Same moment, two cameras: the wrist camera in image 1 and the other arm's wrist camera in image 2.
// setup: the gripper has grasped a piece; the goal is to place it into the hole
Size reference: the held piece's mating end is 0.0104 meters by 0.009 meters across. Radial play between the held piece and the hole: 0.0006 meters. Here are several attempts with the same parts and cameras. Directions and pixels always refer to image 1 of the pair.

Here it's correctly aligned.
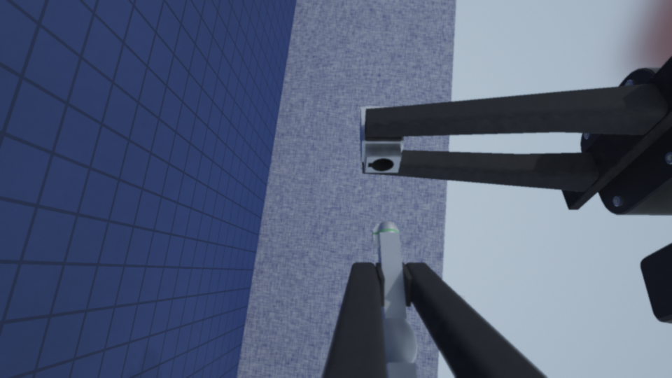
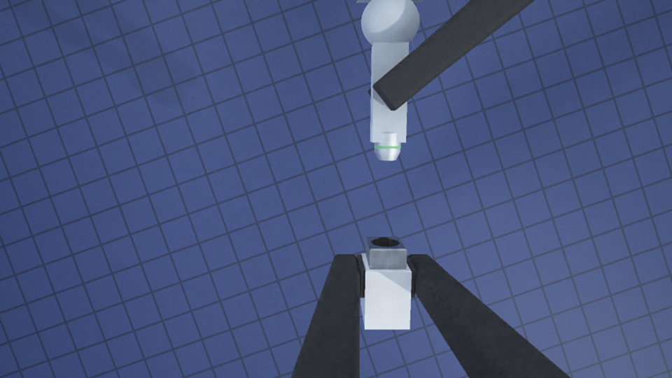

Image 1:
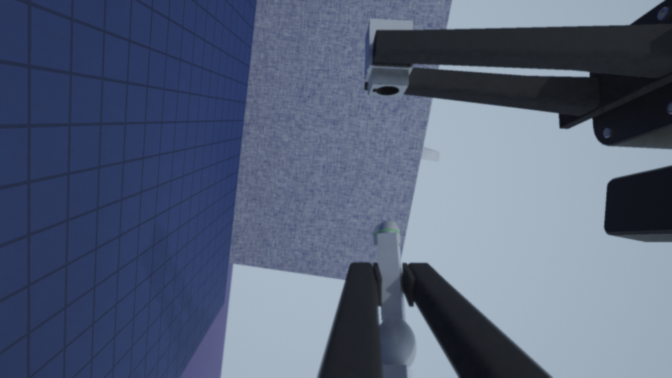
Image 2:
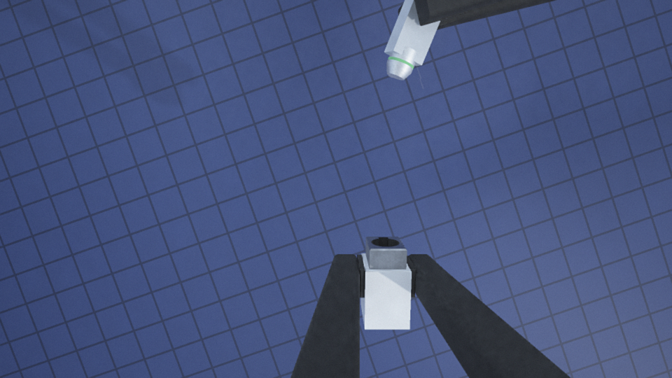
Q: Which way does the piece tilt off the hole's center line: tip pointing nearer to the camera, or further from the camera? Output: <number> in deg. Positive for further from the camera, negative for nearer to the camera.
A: 21

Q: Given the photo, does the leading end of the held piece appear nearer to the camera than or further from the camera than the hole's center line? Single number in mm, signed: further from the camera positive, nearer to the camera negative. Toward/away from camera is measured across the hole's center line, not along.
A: -2
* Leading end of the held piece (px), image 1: (387, 224)
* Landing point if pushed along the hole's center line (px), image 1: (388, 88)
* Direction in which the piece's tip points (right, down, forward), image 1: [0.02, -0.86, 0.50]

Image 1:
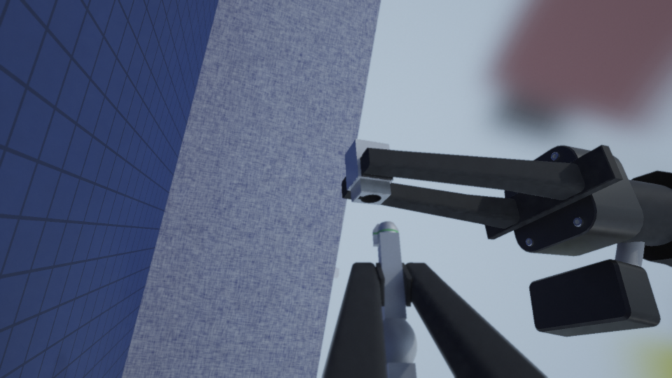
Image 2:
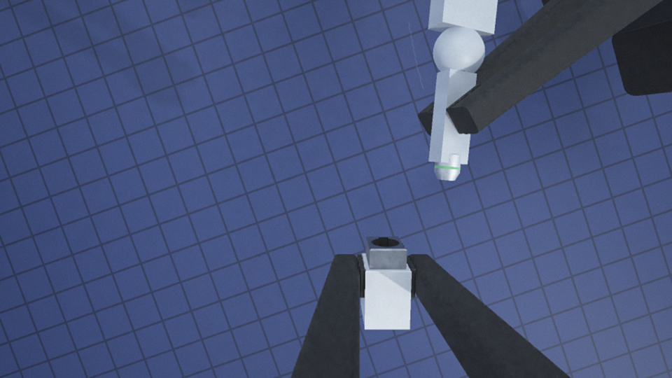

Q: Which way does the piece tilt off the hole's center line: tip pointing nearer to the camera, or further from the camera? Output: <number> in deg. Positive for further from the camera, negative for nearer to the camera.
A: 6

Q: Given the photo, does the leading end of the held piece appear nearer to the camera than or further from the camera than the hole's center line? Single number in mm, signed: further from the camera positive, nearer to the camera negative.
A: -22
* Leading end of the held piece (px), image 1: (386, 224)
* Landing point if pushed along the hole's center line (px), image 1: (381, 176)
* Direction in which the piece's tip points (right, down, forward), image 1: [0.01, -0.85, 0.53]

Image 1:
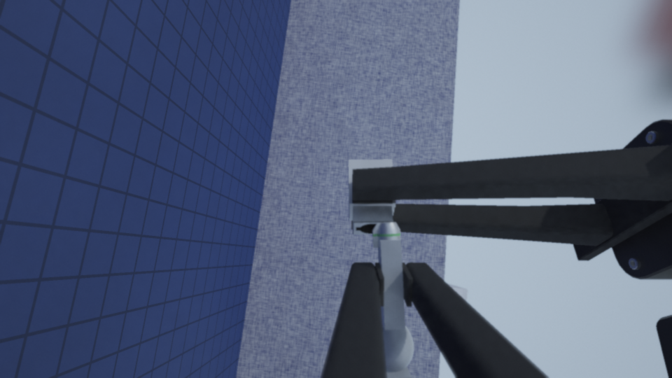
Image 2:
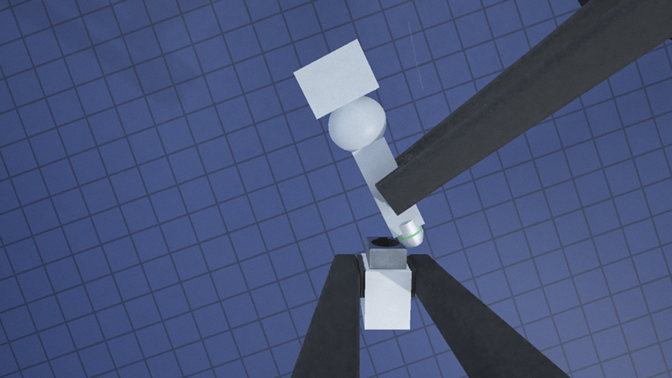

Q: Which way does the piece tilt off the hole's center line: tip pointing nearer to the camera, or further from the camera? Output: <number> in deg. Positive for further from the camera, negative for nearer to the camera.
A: -27

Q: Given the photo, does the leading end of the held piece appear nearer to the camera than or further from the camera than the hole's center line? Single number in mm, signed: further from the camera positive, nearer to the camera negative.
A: -9
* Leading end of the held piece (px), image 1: (387, 222)
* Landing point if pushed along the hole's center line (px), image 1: (387, 218)
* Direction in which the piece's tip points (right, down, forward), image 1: [-0.04, -1.00, 0.06]

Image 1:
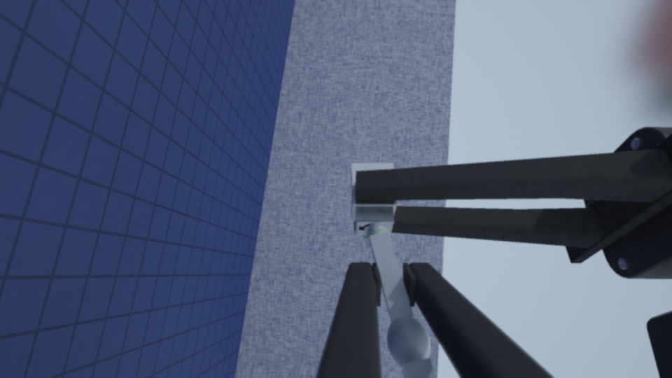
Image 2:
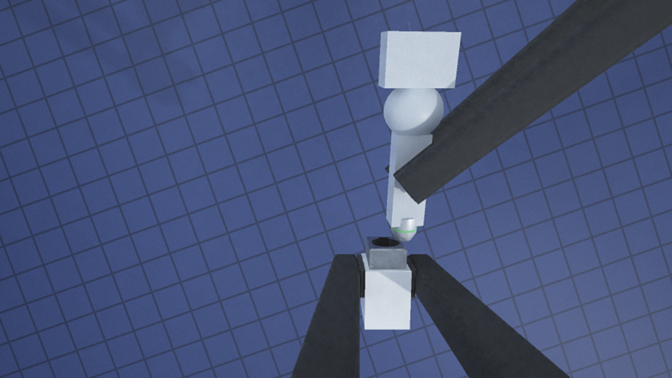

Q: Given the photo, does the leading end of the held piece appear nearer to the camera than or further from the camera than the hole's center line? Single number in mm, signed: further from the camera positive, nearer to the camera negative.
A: -6
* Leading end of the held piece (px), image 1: (375, 225)
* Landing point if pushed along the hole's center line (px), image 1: (374, 221)
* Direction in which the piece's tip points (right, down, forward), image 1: [-0.19, -0.82, 0.53]
